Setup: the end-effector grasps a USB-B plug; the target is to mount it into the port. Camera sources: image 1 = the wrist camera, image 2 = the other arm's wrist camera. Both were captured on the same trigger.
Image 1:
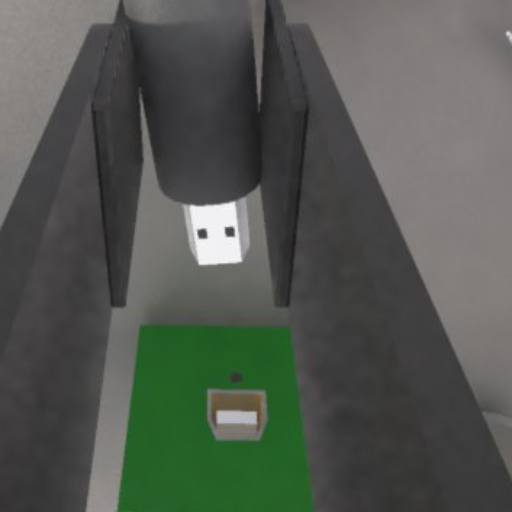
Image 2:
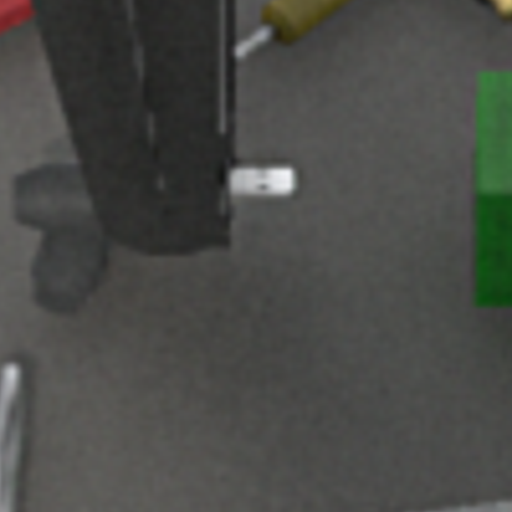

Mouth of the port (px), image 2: [476, 176]
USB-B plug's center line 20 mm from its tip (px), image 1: [203, 123]
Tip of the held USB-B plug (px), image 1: [220, 245]
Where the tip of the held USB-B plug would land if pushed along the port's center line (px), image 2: [476, 196]
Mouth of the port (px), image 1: [237, 414]
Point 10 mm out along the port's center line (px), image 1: [239, 373]
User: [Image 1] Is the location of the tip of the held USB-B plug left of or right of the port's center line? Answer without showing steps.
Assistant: Left
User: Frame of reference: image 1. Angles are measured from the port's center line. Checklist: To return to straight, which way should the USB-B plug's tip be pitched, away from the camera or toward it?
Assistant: The tip should be pitched 2° toward the camera.
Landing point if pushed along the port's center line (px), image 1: [216, 403]
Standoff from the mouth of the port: 34.4 mm
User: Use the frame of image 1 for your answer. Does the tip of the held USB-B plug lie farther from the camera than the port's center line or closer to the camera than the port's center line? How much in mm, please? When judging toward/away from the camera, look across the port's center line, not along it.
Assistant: 1.7 mm farther
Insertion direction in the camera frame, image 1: [0.00, 0.85, 0.53]
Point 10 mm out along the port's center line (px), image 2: [423, 176]
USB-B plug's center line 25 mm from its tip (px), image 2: [161, 196]
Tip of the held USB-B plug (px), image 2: [293, 192]
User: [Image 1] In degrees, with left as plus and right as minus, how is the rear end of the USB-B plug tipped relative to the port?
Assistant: +6°
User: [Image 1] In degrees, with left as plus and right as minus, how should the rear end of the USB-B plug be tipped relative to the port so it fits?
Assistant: -6°
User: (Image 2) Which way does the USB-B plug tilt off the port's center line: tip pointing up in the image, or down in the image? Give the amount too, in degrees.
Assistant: 4 degrees up
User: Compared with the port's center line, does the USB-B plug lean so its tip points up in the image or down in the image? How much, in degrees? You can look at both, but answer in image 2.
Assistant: 4 degrees up
